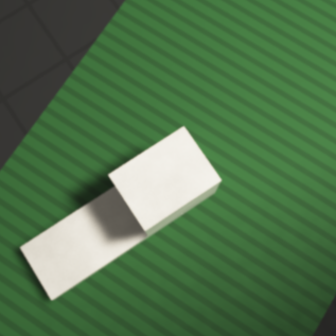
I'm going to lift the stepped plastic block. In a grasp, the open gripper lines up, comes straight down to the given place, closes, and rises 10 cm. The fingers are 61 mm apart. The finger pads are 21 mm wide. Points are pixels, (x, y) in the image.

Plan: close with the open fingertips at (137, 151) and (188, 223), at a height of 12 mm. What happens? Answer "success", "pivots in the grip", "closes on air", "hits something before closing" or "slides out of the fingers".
success
